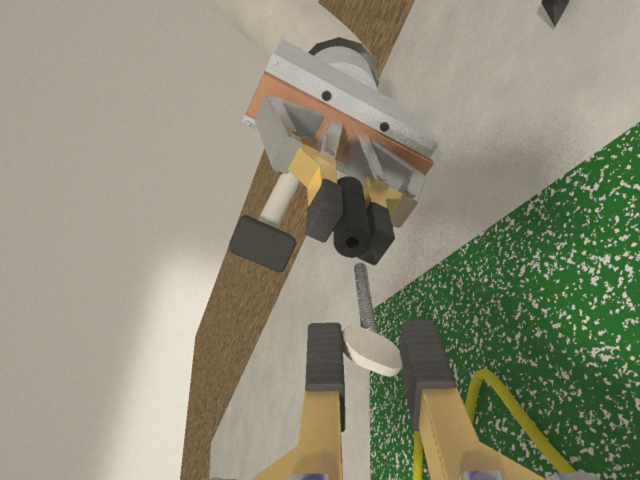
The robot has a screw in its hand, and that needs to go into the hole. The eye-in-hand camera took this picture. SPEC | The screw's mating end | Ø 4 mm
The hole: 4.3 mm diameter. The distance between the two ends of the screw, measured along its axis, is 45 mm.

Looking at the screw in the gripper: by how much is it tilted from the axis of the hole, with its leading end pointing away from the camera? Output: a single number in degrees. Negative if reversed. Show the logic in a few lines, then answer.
If it were straight, the screw would be seen about 36° from end-on
It's seen about 31° from end-on
Its tail end leans 36 - 31 = 5° nearer to the camera, so its leading end points further from the camera
=> 5

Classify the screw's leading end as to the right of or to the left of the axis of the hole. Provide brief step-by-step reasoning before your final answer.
Leading end at (360, 267), hole at (352, 242)
Gap along the axis ≈ 11.3 mm
Pushed straight in, it lands at (357, 247)
Its miss has a component of 5.0 px to the right
Scale that way ≈ 3.01 px/mm
Offset = 5.0 / 3.01 = 1.7 mm
=> Right

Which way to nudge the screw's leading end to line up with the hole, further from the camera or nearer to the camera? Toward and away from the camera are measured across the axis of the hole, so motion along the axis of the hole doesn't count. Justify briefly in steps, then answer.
Leading end at (360, 267), hole at (352, 242)
Gap along the axis ≈ 11.3 mm
Pushed straight in, it lands at (357, 247)
Its miss has a component of 5.3 px further from the camera
Scale that way ≈ 2.52 px/mm
Offset = 5.3 / 2.52 = 2.1 mm
=> Nearer

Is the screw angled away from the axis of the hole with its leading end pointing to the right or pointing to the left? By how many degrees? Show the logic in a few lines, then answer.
Leading end at (360, 267)
30 mm back along its center line: (368, 326)
If it were straight, that would be at (367, 334)
The difference has a component of 1.7 px to the right
At about 3.88 px/mm, that's 1.7 / 3.88 = 0.4 mm
Its tail end leans asin(0.4 / 30) = 1° that way, so its leading end points to the left
=> 1° left
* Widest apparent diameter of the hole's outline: 13 px
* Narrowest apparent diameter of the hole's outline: 11 px
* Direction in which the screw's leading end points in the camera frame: [0.00, -0.46, 0.89]
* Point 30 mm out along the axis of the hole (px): (357, 300)
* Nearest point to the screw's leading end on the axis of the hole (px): (354, 262)
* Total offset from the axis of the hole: 2.7 mm
